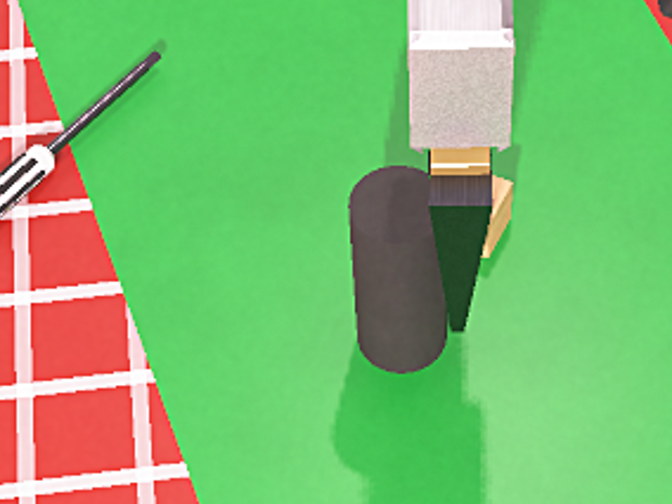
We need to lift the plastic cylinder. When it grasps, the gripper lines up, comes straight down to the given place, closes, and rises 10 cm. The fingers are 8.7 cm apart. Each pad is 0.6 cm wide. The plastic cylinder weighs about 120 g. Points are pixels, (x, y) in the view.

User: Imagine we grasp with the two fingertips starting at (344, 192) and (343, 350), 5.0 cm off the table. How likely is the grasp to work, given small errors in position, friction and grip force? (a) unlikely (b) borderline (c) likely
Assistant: a
